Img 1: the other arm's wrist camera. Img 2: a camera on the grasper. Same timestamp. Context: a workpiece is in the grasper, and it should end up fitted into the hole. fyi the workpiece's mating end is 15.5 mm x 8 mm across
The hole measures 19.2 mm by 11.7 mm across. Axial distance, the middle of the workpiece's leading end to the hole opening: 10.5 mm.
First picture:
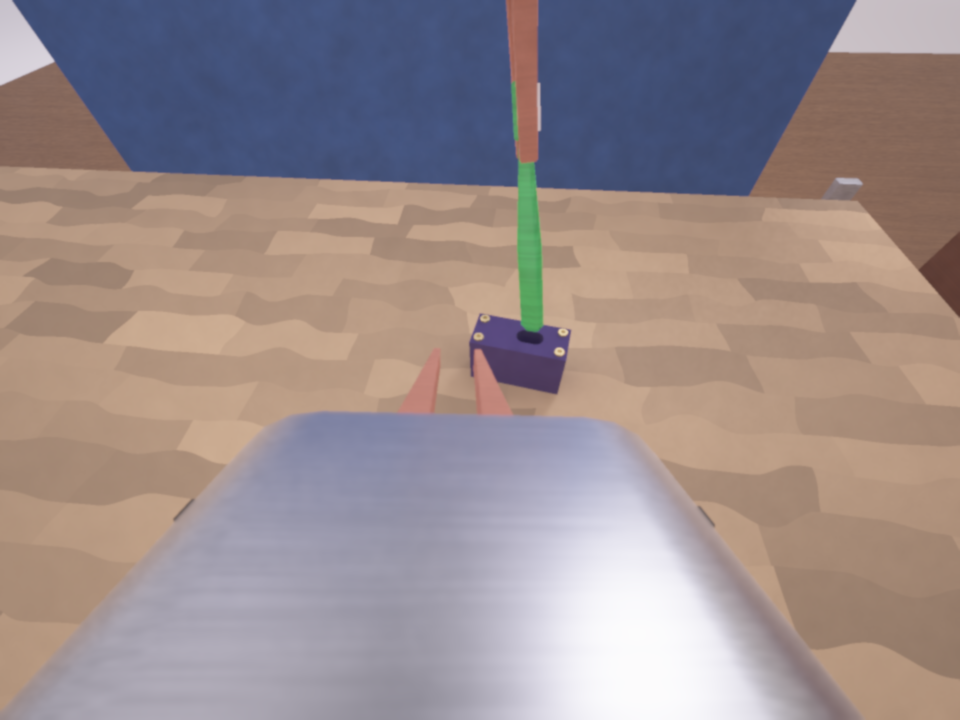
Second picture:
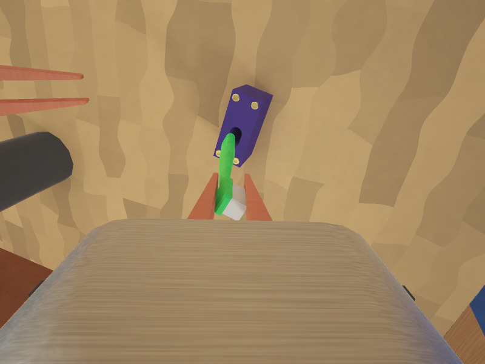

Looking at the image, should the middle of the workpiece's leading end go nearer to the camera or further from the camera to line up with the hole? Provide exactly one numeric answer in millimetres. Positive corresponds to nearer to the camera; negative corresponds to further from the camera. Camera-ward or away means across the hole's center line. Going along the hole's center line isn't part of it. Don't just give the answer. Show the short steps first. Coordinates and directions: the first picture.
The first picture: leading end at [532, 329], hole at [529, 337]
The second picture: leading end at [228, 140], hole at [234, 136]
Let g be the gap along the axis, d the offset away from the first picture's camera, and s the offset to the right in the first picture
s ≈ 1.0 mm
In the first picture it looks 5.5 mm out along the axis: 0.67 g + 0.74 d = 5.5
In the second picture it looks 6.3 mm out along the axis: 0.43 g - 0.53 d + 0.73 s = 6.3
Solving: g = 10.5 mm, d = -2.0 mm
So: -2.0

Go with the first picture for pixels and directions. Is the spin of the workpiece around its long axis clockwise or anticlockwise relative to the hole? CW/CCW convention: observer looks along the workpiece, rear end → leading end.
Clockwise

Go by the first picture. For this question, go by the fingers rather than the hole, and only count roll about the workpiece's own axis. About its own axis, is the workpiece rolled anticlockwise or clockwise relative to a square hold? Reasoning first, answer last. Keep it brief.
Across its leading end, its midline runs from [526, 328] to [538, 330]
Square in the fingers, that would run from [525, 330] to [539, 328]
So it's rolled about 29° clockwise
So: Clockwise

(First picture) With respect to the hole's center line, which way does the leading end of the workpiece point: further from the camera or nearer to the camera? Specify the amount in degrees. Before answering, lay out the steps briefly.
If it were straight, the workpiece would be seen about 43° from end-on
It's seen about 62° from end-on
Its rear end leans 62 - 43 = 19° further from the camera, so its leading end points nearer to the camera
So: Nearer, 19°

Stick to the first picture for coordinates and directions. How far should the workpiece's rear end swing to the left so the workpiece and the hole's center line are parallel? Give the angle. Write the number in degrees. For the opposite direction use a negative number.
-9

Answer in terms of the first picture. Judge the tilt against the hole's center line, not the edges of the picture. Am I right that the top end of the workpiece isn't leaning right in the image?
Yes

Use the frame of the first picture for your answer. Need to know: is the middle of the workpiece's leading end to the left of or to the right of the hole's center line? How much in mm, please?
Right, 1.0 mm

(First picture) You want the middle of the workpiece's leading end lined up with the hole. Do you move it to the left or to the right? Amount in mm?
Left, 1.0 mm

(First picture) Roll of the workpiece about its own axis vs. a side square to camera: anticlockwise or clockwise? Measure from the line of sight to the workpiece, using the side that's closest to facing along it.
Clockwise
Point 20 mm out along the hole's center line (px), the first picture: [532, 317]
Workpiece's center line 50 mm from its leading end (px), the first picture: [529, 257]
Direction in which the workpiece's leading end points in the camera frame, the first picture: [0.11, 0.84, 0.54]
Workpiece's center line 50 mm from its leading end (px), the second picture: [227, 154]
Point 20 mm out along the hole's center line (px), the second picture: [227, 142]
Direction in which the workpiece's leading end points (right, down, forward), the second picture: [-0.03, -0.36, 0.93]
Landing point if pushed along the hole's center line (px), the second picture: [232, 137]
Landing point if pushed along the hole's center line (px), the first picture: [531, 339]
